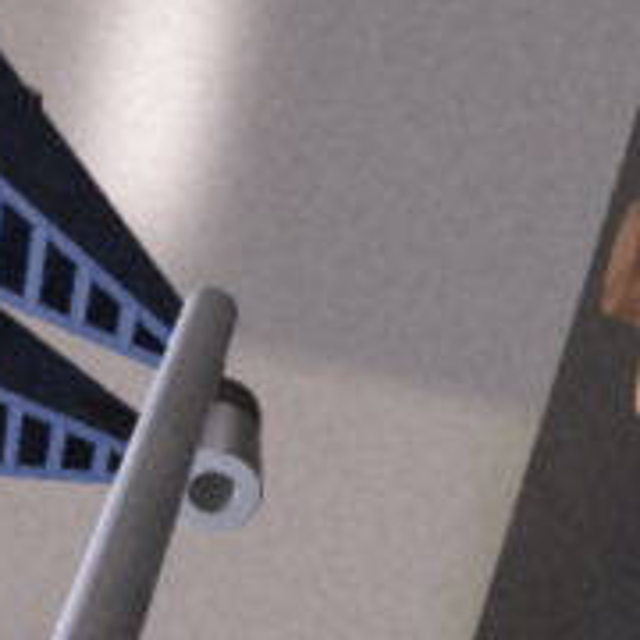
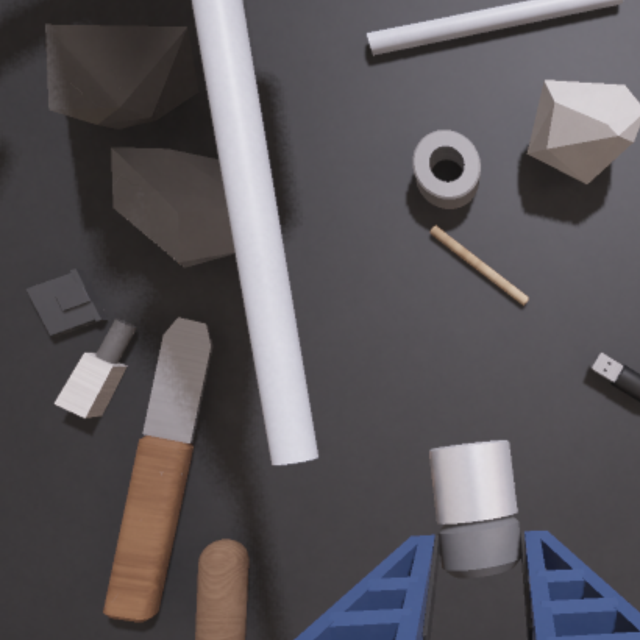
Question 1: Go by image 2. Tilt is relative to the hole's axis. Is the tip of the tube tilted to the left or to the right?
The tip is tilted to the right.
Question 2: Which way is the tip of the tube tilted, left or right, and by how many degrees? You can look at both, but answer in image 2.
Right, 3 degrees
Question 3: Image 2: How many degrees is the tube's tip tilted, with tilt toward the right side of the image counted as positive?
3°
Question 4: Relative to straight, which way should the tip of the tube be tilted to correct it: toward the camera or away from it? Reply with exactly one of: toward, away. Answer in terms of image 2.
toward
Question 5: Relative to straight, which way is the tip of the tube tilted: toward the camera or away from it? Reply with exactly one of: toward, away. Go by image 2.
away
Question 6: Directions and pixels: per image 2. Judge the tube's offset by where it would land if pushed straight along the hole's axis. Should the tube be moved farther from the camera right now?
Yes
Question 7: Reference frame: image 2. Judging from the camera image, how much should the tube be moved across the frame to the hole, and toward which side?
31 mm toward the right
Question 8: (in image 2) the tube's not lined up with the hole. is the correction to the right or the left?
to the right
